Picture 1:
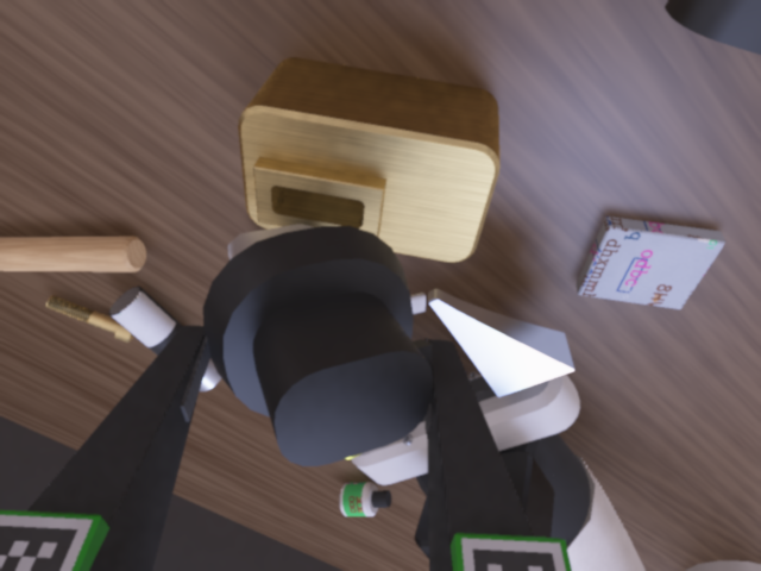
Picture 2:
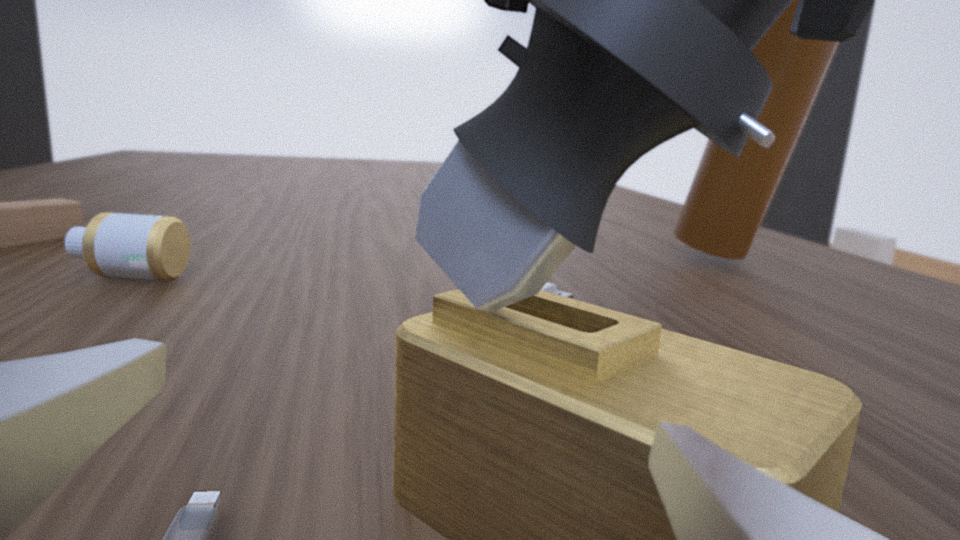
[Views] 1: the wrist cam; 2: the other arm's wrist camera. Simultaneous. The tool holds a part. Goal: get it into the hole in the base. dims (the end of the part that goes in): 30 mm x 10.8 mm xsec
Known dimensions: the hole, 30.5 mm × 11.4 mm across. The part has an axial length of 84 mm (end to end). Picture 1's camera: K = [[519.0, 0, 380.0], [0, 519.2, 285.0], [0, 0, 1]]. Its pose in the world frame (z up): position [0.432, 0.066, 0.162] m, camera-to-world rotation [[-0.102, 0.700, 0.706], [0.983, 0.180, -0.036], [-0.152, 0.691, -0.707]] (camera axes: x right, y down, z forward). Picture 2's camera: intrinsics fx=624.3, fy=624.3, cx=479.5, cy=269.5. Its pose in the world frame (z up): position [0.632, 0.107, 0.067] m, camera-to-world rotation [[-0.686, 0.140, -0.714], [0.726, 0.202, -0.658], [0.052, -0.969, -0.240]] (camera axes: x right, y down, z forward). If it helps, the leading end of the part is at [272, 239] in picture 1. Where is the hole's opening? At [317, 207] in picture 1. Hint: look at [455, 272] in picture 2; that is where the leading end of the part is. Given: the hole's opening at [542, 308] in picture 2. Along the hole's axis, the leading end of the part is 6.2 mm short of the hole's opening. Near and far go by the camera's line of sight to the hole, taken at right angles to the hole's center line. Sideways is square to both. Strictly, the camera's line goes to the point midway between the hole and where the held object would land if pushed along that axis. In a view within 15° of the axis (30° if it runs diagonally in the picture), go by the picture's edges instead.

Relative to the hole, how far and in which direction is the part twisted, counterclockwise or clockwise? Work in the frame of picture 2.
It's twisted 4.7° counterclockwise.
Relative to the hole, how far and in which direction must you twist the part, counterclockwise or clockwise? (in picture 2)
Twist it 4.7° clockwise.
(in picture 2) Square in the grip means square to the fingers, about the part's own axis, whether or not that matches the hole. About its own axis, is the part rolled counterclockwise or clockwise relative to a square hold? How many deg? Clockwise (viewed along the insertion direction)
Counterclockwise, 4.3°
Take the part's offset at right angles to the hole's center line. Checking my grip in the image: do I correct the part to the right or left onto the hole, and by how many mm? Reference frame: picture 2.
Right, 17.9 mm
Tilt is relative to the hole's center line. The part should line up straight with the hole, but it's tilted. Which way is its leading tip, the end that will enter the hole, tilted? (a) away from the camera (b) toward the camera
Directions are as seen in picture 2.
a
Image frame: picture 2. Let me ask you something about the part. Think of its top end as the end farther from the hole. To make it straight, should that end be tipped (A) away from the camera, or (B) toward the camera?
A
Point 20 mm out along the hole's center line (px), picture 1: [301, 247]
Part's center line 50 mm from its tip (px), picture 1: [313, 320]
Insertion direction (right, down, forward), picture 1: [0.15, -0.69, 0.71]
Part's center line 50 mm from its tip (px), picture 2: [616, 57]
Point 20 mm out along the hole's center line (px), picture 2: [550, 209]
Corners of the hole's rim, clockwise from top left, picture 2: [468, 295], [504, 286], [623, 321], [590, 334]
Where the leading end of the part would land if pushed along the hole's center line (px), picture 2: [454, 302]
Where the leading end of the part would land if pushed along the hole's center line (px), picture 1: [277, 228]
